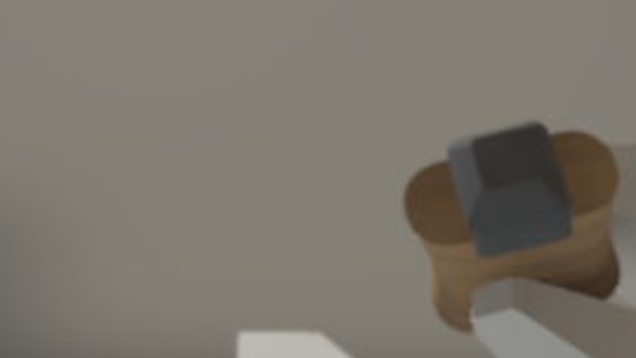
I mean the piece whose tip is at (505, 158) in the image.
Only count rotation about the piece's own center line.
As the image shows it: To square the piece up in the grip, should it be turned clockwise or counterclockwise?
clockwise
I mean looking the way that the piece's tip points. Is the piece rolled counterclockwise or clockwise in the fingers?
clockwise
